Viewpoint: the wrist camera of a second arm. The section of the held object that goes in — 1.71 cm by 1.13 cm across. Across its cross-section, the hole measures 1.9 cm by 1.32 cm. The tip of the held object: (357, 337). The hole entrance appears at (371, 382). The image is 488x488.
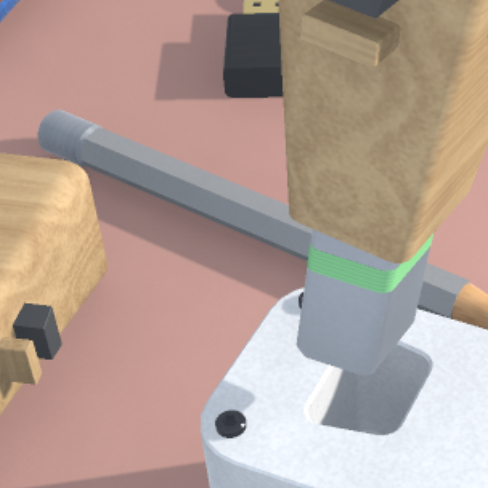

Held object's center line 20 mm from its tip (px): (378, 222)
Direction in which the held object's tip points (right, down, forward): [-0.19, 0.76, 0.62]
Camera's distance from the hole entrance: 18.7 cm

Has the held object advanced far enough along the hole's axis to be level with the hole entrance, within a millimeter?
No
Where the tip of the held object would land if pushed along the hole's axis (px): (359, 389)

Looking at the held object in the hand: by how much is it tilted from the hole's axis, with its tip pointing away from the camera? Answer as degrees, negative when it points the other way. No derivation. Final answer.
-5

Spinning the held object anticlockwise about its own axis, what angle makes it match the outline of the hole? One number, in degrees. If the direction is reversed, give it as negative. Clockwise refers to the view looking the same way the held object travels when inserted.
4

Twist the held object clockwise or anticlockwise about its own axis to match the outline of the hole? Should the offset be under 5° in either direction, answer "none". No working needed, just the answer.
none

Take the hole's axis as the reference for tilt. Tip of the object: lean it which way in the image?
Right

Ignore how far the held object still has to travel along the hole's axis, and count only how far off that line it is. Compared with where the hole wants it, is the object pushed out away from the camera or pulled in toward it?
Pulled in
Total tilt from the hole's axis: 10°
